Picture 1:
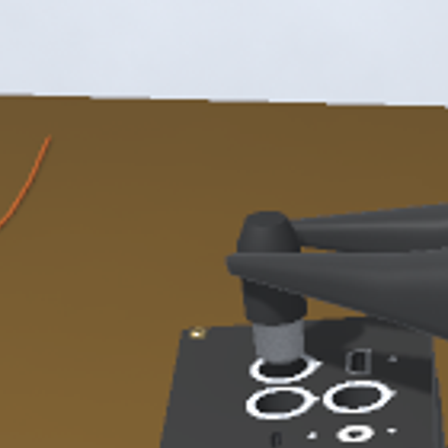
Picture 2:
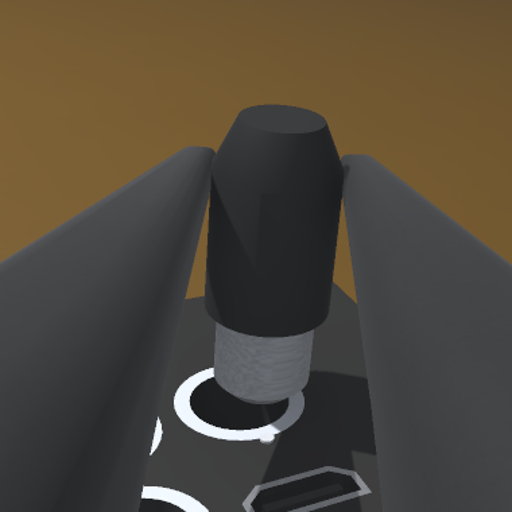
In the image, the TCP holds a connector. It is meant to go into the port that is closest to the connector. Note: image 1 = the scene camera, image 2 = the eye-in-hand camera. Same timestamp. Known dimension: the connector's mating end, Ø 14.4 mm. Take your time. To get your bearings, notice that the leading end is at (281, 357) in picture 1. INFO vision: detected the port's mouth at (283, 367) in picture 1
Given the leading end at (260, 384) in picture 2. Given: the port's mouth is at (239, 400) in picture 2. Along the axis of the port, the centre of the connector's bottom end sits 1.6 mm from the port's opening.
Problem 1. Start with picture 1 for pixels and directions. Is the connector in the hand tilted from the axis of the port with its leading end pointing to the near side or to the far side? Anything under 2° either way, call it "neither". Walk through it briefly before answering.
If it were straight, the connector would be seen about 64° from end-on
It's seen about 65° from end-on
Its upper end leans 65 - 64 = 1° to the far side, so its leading end points to the near side
=> neither
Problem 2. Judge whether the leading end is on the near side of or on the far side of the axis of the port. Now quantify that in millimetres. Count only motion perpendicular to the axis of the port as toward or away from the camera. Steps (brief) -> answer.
Picture 1: leading end at (281, 357), port at (283, 367)
Picture 2: leading end at (260, 384), port at (239, 400)
Let g be the gap along the axis, d the offset away from picture 1's camera, and s the offset to the right in picture 1
s ≈ -0.2 mm
In picture 1 it looks 3.0 mm out along the axis: 0.9 g + 0.44 d = 3.0
In picture 2 it looks 3.0 mm across the axis (right is positive): 0.87 d + 0.49 s = 3.0
Solving: g = 1.6 mm, d = 3.6 mm
=> far side, 3.6 mm
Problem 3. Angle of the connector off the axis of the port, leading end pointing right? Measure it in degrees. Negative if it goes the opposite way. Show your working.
Leading end at (281, 357)
30 mm back along its center line: (270, 260)
If it were straight, that would be at (266, 261)
The difference has a component of 3.8 px right
At about 3.49 px/mm, that's 3.8 / 3.49 = 1.1 mm
Its upper end leans asin(1.1 / 30) = 2° that way, so its leading end points left
=> -2
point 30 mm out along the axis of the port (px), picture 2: (245, 216)
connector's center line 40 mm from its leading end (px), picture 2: (281, 136)
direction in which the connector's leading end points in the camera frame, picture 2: [-0.10, 0.92, 0.38]
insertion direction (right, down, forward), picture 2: [-0.06, 0.93, 0.37]
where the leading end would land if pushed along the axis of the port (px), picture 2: (260, 393)
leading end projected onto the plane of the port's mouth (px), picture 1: (281, 362)
